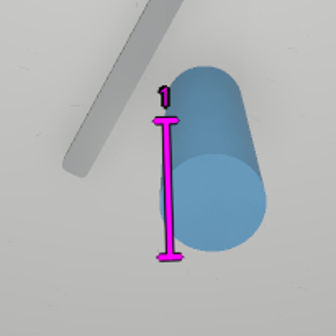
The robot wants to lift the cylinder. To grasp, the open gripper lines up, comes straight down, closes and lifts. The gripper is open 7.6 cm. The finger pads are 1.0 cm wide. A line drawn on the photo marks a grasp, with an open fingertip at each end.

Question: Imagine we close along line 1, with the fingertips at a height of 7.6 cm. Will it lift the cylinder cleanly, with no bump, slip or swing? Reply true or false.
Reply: false
